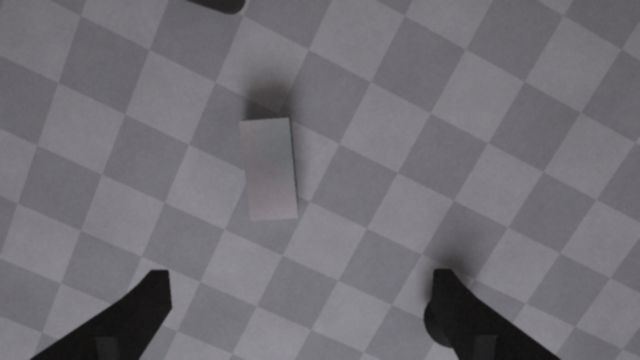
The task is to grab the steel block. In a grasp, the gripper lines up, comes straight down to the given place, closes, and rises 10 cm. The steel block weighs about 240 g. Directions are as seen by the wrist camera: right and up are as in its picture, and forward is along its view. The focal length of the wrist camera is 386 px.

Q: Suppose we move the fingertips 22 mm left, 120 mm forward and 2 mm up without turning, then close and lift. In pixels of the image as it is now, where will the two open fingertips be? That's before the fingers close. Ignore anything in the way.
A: (209, 231) and (341, 231)

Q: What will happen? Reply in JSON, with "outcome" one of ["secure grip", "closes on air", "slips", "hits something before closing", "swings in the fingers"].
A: {"outcome": "closes on air"}

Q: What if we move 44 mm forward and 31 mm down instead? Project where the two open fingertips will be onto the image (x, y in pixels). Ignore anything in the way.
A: (210, 332) and (402, 331)

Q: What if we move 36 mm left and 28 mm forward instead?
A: (107, 268) and (320, 268)

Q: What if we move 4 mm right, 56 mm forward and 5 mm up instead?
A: (227, 243) and (405, 242)

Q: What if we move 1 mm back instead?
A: (170, 289) and (432, 289)

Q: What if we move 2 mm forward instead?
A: (173, 287) and (429, 286)

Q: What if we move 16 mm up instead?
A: (171, 239) and (431, 239)

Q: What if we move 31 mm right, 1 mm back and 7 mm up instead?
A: (267, 268) and (529, 267)

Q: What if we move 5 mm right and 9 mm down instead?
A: (185, 316) and (445, 315)
